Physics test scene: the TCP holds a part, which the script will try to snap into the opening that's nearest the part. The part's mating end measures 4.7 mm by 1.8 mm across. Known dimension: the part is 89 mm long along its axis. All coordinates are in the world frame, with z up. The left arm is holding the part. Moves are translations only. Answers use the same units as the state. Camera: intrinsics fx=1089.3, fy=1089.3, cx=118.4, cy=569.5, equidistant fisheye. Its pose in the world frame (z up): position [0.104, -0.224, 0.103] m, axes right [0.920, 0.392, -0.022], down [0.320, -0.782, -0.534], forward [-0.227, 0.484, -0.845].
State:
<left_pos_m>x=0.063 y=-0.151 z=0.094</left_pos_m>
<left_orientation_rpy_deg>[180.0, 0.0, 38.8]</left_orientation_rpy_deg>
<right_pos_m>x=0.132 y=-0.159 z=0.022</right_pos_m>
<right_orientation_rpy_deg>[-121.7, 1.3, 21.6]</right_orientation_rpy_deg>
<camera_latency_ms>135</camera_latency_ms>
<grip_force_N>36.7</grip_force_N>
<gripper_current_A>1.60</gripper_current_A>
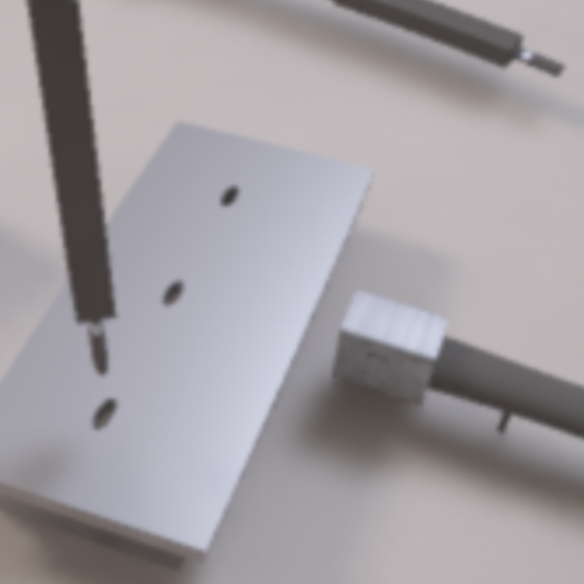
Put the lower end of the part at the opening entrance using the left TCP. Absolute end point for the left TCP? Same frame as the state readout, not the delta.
x=0.063 y=-0.151 z=0.085
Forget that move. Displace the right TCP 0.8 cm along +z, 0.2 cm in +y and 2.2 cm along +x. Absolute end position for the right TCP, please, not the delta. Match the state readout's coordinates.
x=0.154 y=-0.157 z=0.030
